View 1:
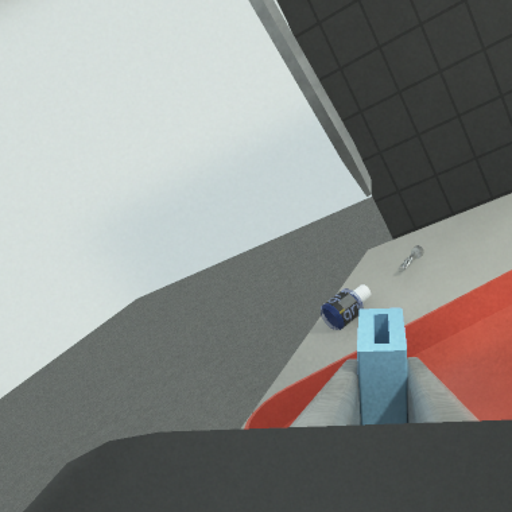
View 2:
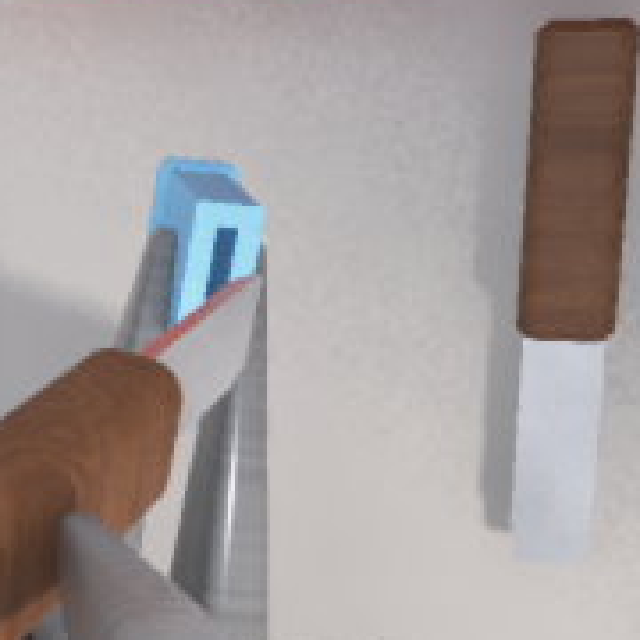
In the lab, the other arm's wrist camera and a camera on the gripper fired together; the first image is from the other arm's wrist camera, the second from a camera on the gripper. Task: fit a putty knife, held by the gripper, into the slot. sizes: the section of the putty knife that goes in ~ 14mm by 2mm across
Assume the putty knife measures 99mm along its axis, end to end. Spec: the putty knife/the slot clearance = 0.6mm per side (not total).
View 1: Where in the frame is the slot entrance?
(381, 328)

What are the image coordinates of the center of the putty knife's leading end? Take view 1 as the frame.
(368, 187)

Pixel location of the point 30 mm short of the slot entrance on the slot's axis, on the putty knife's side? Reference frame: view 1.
(376, 185)

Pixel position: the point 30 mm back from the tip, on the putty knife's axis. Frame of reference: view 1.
(283, 37)

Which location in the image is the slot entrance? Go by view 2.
(218, 278)

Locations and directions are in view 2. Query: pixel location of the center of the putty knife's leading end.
(250, 318)

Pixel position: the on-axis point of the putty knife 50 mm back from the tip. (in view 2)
(105, 444)

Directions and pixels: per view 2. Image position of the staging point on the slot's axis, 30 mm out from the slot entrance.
(260, 334)

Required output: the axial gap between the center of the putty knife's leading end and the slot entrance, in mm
29.4 mm

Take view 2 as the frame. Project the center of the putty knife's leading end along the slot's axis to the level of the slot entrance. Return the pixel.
(210, 265)

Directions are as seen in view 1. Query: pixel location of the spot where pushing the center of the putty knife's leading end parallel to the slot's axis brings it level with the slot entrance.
(374, 324)

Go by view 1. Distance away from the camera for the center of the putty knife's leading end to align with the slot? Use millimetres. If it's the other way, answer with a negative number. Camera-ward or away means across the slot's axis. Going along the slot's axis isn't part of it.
-1.8

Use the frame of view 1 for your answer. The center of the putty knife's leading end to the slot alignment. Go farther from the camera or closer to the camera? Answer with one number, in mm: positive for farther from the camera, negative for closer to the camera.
-1.8

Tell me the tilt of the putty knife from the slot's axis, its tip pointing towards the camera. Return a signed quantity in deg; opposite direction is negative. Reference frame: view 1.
-5

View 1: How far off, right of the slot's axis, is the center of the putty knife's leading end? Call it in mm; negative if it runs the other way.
-1.5

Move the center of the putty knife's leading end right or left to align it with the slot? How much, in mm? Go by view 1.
Right, 1.5 mm

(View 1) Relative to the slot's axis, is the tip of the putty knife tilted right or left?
Right

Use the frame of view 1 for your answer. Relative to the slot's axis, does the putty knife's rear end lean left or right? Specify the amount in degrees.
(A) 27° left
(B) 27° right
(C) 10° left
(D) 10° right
A

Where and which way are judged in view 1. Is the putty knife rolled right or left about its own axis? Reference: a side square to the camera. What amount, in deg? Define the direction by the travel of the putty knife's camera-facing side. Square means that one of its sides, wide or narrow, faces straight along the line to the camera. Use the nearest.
Left, 7°

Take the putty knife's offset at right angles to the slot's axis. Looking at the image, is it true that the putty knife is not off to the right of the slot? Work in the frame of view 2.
Yes

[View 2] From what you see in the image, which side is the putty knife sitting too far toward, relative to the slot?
The left
